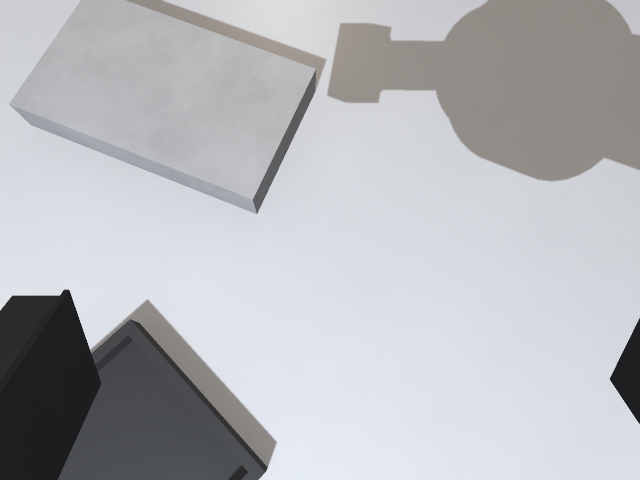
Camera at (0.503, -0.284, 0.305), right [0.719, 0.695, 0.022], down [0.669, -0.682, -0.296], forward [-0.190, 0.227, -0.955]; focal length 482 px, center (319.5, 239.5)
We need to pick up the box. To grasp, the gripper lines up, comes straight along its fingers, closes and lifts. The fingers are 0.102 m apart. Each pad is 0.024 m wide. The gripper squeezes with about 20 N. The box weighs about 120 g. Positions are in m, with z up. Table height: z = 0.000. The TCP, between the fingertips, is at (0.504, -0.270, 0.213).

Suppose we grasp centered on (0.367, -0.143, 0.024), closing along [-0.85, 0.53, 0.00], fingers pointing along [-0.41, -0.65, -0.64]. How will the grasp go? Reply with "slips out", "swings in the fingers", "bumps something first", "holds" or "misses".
slips out
